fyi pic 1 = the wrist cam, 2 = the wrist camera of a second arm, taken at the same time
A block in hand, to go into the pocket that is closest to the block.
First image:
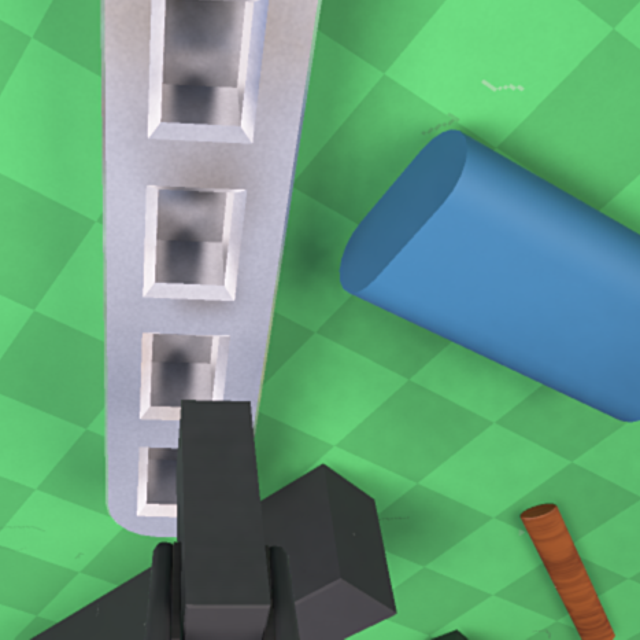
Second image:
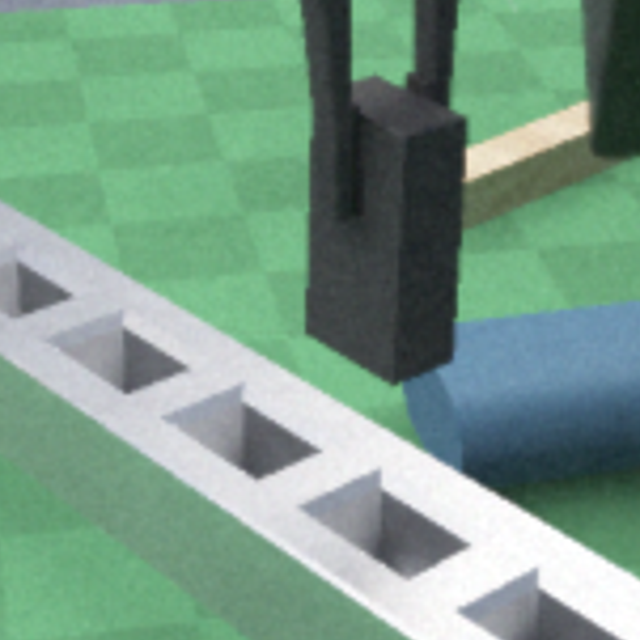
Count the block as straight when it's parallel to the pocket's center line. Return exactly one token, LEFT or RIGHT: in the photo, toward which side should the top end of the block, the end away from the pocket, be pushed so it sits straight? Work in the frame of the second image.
LEFT
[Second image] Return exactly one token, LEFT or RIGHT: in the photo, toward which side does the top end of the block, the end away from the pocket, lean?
RIGHT
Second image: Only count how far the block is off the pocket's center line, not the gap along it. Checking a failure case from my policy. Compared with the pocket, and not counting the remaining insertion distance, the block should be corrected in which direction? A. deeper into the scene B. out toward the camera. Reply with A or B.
B
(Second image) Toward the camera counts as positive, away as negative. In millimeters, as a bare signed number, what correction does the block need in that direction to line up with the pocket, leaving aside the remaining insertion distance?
9.9
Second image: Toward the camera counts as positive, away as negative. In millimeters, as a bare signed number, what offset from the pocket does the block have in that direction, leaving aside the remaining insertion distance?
-9.9
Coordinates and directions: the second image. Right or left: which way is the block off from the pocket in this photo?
It's off to the left.
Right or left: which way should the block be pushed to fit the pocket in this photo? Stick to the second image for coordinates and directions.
It should be pushed to the right.
